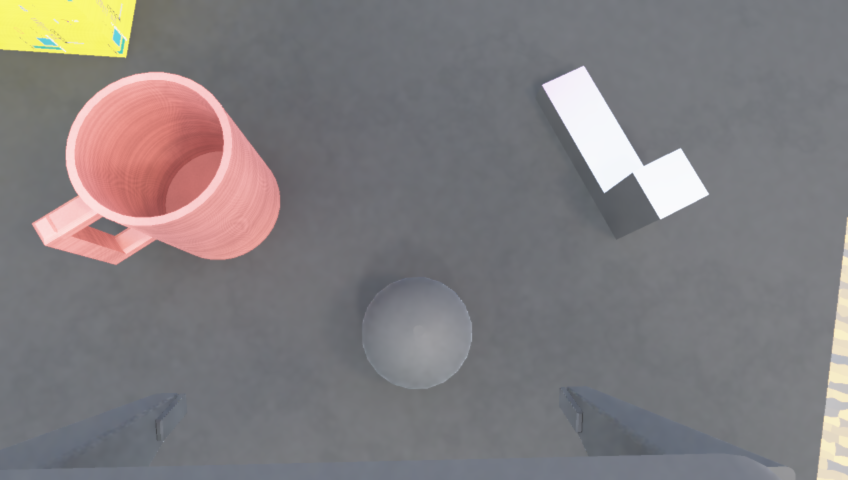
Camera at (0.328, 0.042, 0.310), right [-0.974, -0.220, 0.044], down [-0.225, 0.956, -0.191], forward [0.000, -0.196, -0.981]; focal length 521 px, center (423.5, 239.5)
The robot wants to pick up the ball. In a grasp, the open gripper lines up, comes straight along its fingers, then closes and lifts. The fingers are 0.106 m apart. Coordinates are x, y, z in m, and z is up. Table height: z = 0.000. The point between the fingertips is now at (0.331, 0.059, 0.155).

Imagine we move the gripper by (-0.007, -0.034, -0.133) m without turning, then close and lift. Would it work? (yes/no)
yes

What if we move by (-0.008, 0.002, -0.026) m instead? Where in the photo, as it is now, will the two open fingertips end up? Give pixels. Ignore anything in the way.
(241, 405) and (559, 400)
